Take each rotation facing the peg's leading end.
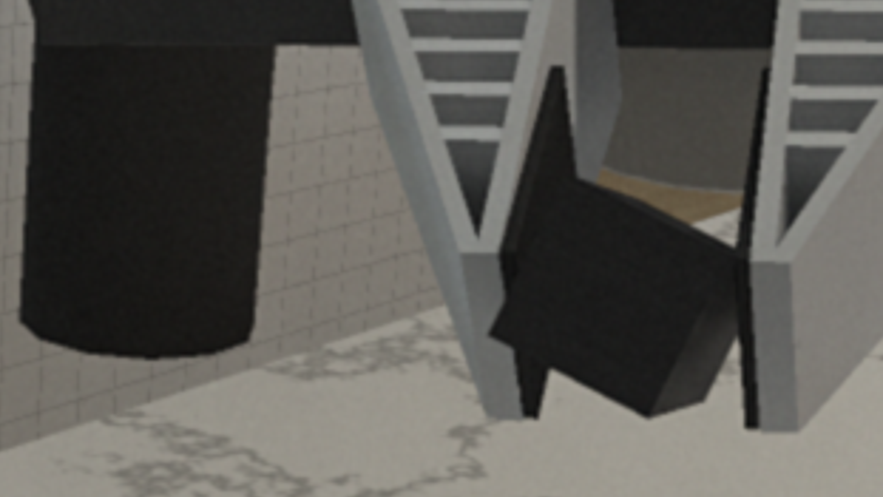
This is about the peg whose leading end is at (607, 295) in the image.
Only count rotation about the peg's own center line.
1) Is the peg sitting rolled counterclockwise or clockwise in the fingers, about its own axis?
Clockwise
